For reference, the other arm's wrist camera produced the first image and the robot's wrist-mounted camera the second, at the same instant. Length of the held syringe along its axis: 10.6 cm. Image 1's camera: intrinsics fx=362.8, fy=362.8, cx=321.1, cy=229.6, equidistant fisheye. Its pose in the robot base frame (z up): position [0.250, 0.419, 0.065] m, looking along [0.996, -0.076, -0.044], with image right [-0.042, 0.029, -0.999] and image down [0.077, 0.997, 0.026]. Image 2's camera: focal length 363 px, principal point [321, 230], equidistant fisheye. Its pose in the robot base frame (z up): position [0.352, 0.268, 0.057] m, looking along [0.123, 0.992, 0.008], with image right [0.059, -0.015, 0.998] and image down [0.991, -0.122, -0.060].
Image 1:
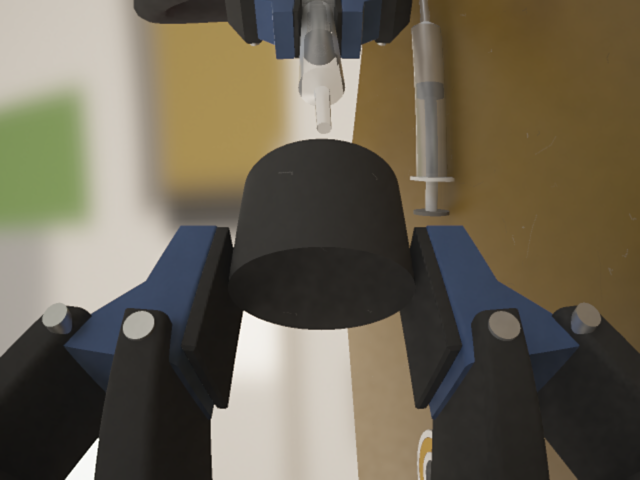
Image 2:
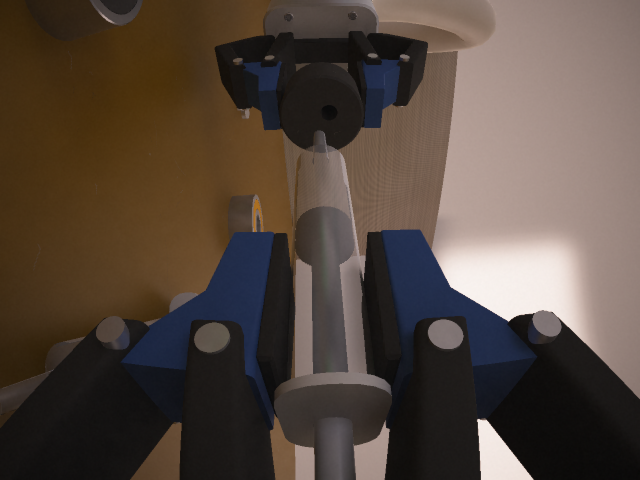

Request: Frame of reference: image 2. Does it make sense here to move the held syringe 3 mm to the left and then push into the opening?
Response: Not yet. That move goes the wrong way. Move the held syringe 3 mm to the right. Then push it straight in.
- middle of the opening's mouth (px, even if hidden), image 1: [307, 191]
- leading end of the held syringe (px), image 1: [324, 128]
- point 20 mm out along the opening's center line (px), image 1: [309, 131]
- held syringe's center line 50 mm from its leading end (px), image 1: [319, 48]
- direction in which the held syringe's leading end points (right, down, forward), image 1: [0.03, 0.79, -0.61]
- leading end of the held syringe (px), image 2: [319, 135]
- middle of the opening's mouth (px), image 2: [329, 112]
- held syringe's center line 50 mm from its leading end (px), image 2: [324, 235]
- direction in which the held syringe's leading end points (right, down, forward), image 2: [-0.03, -0.64, 0.76]
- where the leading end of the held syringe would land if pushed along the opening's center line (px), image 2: [319, 113]
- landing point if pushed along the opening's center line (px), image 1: [324, 191]
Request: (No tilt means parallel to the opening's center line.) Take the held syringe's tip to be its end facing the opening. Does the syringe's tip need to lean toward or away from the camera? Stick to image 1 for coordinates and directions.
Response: It needs to lean away from the camera.
